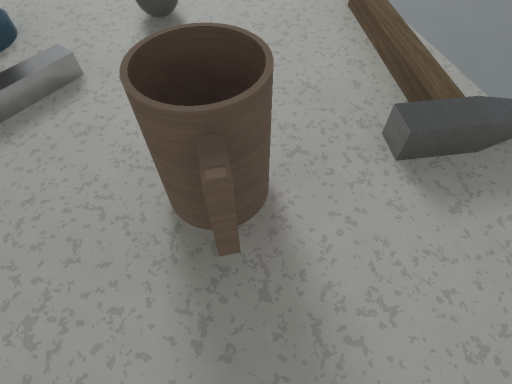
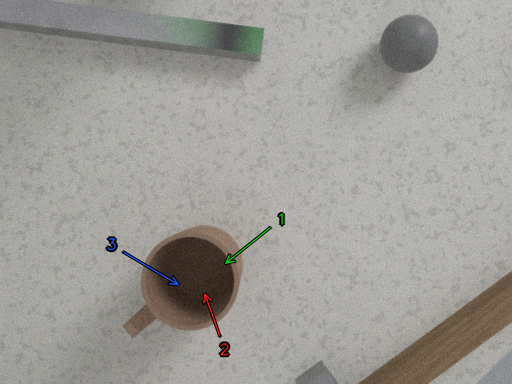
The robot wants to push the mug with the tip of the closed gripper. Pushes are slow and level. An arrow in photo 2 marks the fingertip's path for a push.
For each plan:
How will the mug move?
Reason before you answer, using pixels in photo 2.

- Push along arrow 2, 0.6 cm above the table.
Center of mass: (192, 275)
Path: (219, 336) to (204, 294)
Looking along the push, its line passes 0.2 cm left of the center of mass.
That leaves almost no lever to turn it.
Answer: It slides along with almost no turn.
